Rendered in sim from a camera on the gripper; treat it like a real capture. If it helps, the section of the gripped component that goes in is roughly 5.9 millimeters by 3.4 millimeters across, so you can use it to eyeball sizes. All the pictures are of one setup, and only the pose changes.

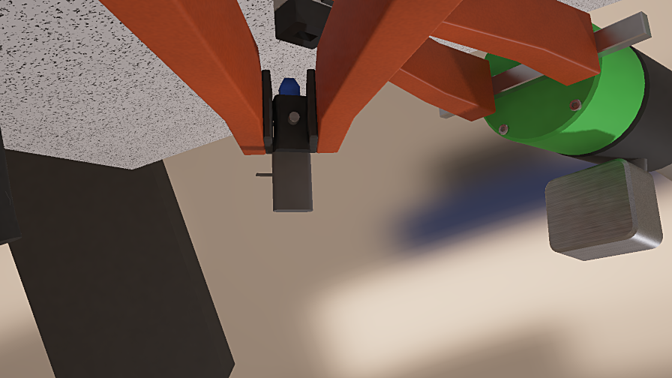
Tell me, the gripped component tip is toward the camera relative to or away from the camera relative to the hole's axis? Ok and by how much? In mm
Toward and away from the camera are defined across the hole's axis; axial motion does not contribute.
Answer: away, 8.0 mm
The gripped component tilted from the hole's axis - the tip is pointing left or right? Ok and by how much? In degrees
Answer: right, 2 degrees
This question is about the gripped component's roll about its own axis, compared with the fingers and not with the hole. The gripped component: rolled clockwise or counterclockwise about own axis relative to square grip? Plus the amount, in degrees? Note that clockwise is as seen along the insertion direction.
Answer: clockwise, 11 degrees
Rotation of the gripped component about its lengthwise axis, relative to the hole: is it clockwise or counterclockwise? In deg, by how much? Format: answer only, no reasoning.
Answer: counterclockwise, 24 degrees
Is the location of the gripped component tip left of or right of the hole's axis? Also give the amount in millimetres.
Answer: left, 5.7 mm
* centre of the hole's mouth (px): [305, 36]
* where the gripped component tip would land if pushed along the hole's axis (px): [286, 50]
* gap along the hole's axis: 9.3 mm

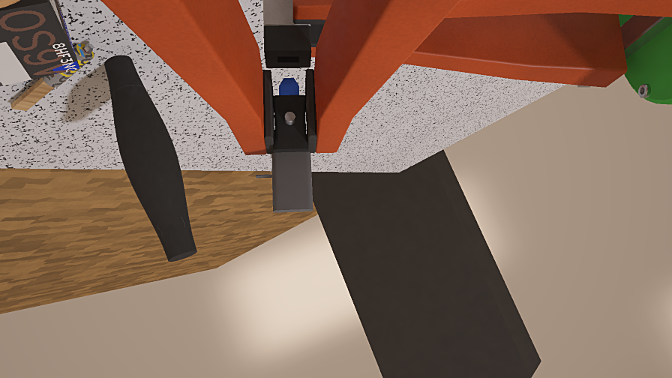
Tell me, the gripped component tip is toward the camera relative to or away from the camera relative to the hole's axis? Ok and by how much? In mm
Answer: 0.0 mm
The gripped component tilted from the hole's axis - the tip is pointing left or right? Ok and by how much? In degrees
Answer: 0 degrees
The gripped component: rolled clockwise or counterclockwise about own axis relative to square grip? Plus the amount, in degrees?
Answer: 0 degrees
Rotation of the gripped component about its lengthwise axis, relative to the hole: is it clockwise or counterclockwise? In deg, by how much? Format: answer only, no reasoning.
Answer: 0 degrees
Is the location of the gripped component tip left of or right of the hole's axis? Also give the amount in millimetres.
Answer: 0.0 mm
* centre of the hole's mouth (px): [288, 59]
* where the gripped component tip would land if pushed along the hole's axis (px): [288, 59]
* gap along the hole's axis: 6.3 mm

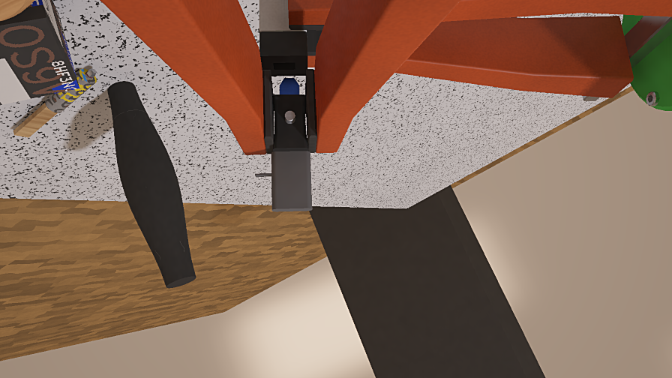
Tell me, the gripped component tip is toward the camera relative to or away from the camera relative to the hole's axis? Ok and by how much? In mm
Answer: away, 2.6 mm
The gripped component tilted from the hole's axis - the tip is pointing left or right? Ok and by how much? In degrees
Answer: 0 degrees
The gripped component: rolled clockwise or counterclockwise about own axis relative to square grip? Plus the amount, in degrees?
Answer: 0 degrees
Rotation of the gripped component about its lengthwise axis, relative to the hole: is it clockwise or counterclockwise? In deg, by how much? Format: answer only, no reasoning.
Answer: clockwise, 1 degree
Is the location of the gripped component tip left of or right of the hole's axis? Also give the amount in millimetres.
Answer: right, 1.3 mm
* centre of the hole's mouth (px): [284, 66]
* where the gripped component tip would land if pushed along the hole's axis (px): [289, 70]
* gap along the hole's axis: 2.8 mm

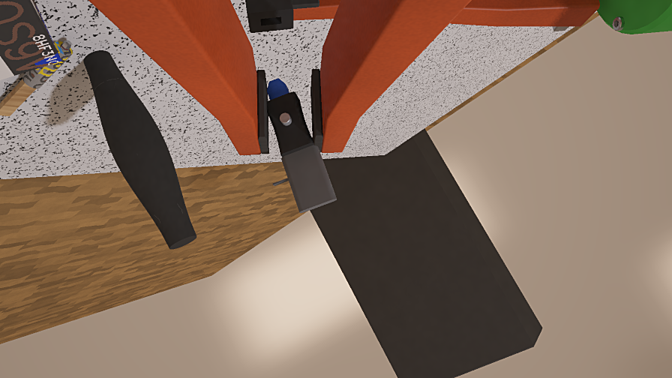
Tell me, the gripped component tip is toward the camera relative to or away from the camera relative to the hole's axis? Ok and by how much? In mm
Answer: away, 0.1 mm
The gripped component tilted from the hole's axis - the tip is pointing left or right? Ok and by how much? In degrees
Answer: left, 10 degrees
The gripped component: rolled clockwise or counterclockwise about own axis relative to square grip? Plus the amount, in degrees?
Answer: counterclockwise, 12 degrees
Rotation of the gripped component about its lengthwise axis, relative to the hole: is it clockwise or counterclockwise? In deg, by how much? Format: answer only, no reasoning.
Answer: counterclockwise, 12 degrees
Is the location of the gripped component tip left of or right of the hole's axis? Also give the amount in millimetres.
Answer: left, 1.6 mm
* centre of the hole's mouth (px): [271, 21]
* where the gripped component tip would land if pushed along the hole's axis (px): [266, 22]
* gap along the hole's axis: 19.5 mm

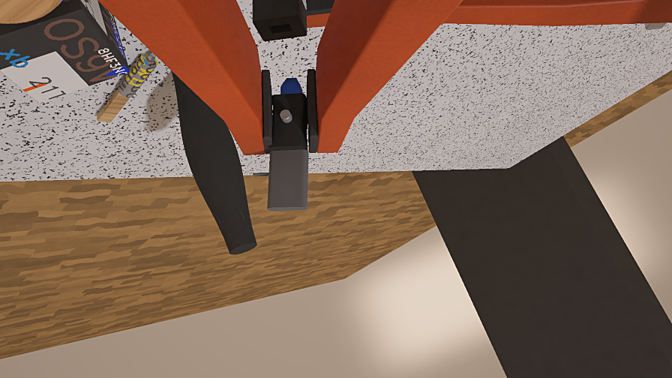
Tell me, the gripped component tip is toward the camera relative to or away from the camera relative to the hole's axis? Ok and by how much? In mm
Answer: away, 6.9 mm
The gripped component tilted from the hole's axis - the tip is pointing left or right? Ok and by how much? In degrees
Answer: right, 3 degrees
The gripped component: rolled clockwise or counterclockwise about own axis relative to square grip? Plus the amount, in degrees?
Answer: counterclockwise, 12 degrees
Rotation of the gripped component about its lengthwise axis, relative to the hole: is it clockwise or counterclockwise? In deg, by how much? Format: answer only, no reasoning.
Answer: clockwise, 2 degrees
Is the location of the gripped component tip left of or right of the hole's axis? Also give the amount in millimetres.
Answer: right, 3.0 mm
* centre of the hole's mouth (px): [280, 28]
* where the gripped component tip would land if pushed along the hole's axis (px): [291, 41]
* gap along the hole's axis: 12.8 mm

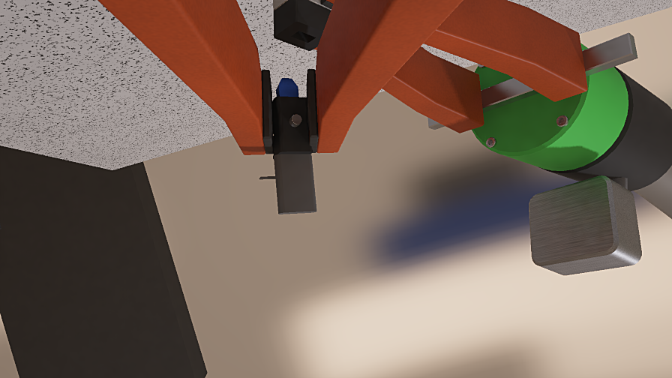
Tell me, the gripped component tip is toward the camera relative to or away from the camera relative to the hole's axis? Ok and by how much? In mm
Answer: away, 6.7 mm
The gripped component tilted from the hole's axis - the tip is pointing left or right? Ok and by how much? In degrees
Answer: left, 3 degrees
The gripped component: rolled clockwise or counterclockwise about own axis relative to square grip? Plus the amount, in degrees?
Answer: clockwise, 17 degrees
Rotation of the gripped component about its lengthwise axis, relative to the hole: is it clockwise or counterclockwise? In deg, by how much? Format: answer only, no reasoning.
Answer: counterclockwise, 20 degrees
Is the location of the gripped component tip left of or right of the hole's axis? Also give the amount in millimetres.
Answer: left, 5.5 mm
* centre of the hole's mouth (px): [303, 37]
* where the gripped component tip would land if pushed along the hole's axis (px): [285, 48]
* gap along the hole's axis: 10.0 mm

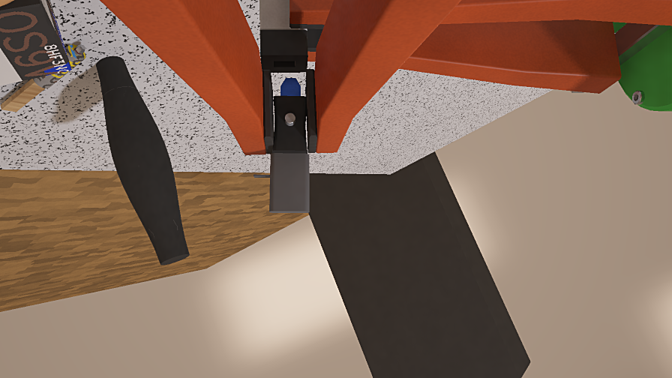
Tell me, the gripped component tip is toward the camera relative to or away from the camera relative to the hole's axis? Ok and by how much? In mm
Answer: away, 0.1 mm
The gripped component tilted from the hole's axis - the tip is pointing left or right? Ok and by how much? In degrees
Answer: right, 2 degrees
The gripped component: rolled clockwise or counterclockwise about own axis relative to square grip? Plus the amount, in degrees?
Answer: 0 degrees
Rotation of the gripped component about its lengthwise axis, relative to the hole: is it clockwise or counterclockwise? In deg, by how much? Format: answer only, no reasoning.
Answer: counterclockwise, 1 degree
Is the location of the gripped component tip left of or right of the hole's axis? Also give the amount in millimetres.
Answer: right, 1.8 mm
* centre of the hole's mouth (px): [284, 64]
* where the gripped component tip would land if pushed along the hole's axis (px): [290, 64]
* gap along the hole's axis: 4.8 mm

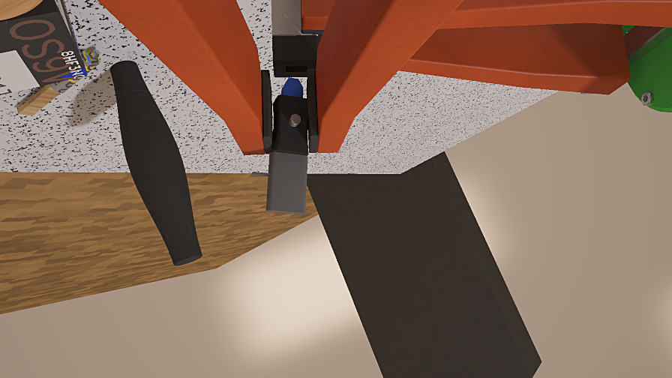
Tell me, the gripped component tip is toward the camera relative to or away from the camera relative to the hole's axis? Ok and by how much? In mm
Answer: toward, 2.8 mm
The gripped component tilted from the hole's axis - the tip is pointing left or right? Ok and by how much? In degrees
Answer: right, 5 degrees
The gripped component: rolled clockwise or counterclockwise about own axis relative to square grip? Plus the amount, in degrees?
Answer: clockwise, 14 degrees
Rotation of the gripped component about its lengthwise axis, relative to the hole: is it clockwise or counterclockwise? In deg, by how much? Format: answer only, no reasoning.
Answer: clockwise, 14 degrees
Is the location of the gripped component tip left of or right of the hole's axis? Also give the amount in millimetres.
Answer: left, 1.1 mm
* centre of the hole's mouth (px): [296, 69]
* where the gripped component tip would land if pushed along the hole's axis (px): [292, 64]
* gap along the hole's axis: 4.6 mm
